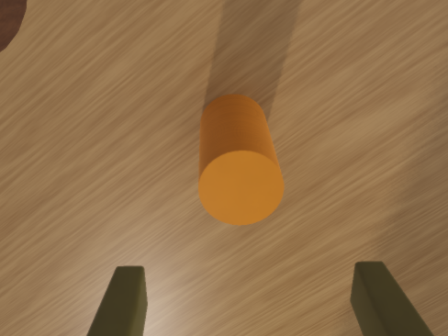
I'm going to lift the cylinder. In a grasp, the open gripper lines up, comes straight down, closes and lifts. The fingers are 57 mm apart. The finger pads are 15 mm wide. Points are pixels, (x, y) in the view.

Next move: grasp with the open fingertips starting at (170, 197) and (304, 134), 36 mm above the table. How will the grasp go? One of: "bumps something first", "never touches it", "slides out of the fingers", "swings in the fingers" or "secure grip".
secure grip
